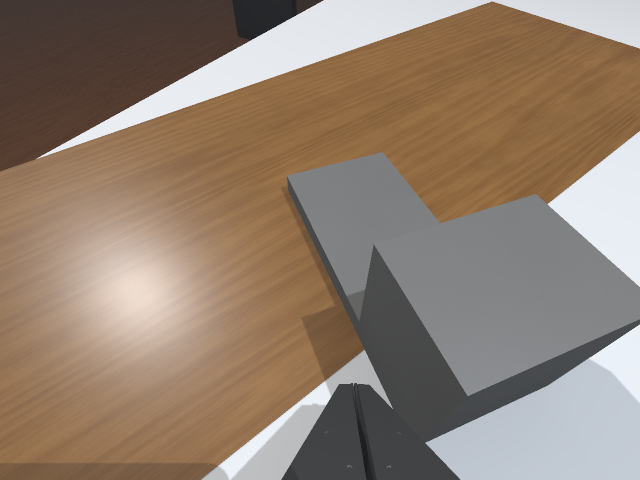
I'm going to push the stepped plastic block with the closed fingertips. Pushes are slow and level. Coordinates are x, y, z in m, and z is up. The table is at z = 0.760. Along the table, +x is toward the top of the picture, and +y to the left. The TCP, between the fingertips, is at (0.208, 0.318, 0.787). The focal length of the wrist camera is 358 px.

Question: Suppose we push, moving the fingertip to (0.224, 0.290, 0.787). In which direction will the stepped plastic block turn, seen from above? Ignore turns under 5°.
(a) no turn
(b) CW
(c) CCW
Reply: c
